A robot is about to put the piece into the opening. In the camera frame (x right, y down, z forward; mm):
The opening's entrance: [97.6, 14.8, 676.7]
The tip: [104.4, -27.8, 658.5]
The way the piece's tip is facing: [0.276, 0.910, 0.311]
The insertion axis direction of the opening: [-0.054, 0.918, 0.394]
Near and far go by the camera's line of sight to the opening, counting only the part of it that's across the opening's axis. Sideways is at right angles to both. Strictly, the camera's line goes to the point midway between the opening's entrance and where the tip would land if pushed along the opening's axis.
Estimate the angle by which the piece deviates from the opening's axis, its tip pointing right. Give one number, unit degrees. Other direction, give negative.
+20
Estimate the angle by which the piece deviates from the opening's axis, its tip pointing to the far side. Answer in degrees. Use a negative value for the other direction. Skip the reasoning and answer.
-1
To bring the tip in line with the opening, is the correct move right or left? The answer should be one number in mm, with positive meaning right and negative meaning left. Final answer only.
-4
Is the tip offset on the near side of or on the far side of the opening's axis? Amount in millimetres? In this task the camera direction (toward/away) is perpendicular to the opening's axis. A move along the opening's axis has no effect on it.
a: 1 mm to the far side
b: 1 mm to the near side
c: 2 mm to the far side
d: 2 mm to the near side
a
